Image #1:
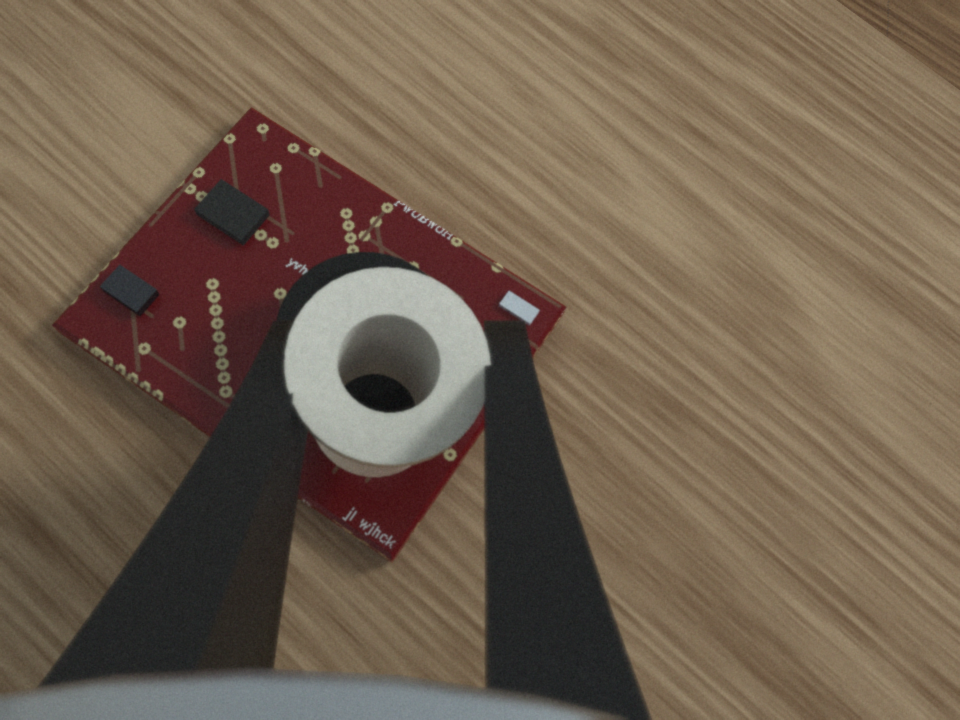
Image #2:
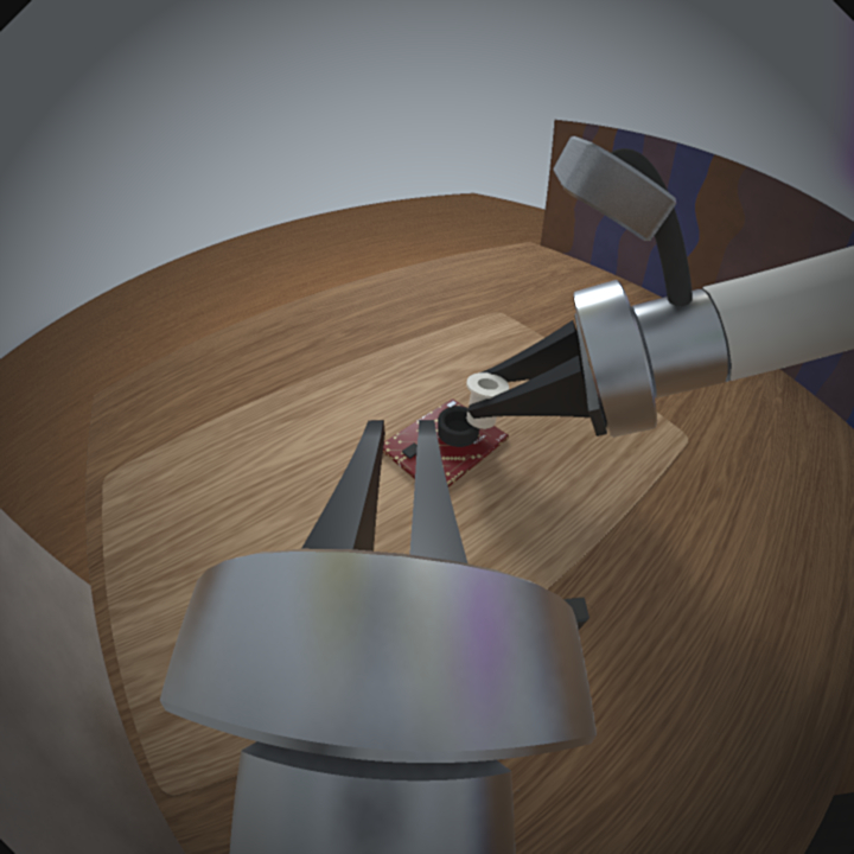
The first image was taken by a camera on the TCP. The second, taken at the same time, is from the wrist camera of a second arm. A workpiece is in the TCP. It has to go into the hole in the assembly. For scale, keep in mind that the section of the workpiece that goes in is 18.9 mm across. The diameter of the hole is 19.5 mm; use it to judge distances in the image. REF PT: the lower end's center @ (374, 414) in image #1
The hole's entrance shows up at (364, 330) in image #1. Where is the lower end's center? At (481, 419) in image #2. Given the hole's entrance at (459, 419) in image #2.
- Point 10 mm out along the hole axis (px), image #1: (362, 305)
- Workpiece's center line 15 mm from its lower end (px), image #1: (382, 388)
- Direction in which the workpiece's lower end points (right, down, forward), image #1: [-0.17, 0.29, 0.94]
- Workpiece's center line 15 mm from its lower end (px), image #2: (485, 400)
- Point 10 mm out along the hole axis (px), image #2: (460, 407)
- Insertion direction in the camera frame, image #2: [-0.01, 0.70, 0.71]
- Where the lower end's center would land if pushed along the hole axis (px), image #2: (481, 420)
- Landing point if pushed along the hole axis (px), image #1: (374, 417)
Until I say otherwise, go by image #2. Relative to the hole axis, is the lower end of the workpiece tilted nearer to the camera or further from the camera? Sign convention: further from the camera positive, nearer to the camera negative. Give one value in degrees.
-5.3
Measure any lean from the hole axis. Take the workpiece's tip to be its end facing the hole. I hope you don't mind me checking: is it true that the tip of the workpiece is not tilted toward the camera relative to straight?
No
